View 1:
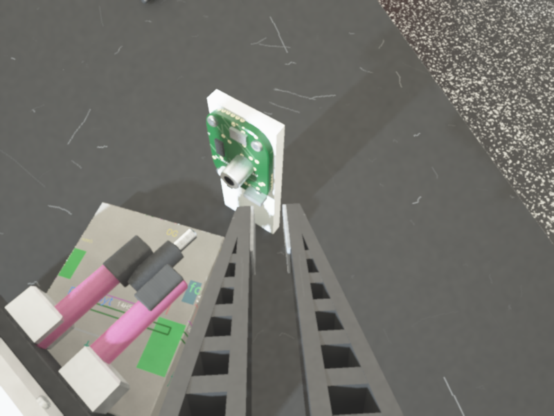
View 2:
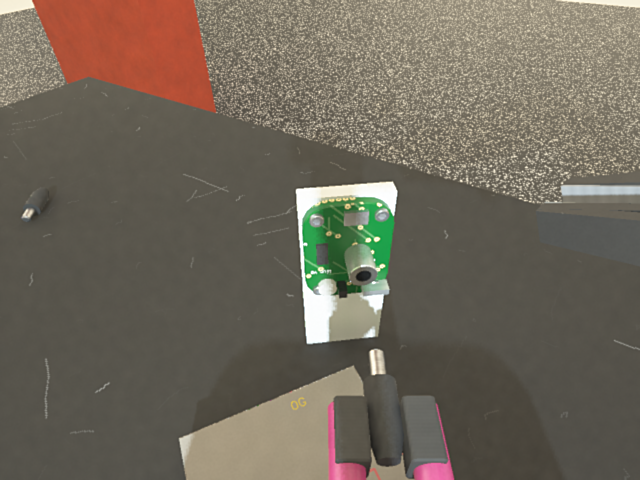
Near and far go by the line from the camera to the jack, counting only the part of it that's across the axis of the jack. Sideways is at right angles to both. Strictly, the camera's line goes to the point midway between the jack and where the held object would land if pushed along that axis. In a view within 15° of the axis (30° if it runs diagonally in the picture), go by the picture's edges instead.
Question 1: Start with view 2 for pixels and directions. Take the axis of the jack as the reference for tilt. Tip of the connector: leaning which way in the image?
Right

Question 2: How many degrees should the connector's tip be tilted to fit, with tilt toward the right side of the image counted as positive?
-6°

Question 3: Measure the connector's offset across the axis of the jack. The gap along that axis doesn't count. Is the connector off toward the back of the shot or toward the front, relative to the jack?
Toward the back

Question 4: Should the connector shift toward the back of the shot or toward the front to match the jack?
Toward the front

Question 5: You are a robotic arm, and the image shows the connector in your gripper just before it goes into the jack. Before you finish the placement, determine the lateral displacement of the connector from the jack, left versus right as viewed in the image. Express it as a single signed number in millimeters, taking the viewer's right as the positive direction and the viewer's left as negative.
-2.6 mm

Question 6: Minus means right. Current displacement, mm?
2.6 mm

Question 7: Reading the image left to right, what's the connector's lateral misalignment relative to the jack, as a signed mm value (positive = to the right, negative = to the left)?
-2.6 mm
